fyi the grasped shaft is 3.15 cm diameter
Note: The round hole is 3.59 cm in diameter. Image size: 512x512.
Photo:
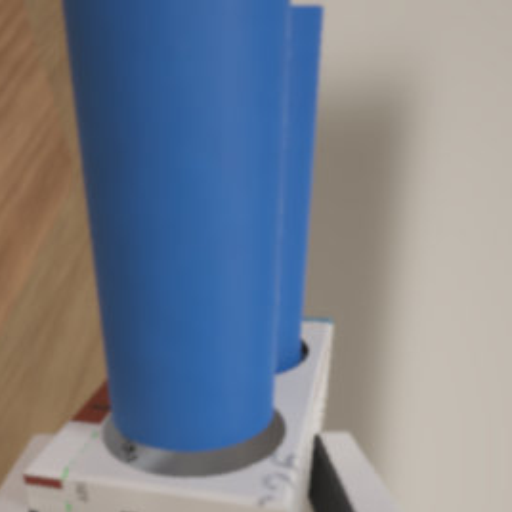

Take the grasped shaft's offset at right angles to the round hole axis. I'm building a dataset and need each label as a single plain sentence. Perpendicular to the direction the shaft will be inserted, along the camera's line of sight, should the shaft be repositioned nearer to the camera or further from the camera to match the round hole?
It should be repositioned nearer to the camera.
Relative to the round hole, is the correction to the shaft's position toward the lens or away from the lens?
Toward the lens
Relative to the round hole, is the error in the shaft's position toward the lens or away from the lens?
Away from the lens
